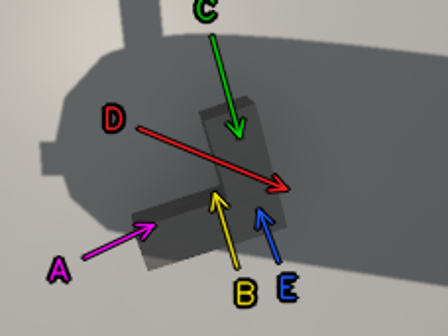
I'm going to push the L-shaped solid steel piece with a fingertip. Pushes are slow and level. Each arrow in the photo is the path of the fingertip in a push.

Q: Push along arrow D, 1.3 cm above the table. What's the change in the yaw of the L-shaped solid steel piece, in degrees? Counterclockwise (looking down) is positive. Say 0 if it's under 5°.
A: -54
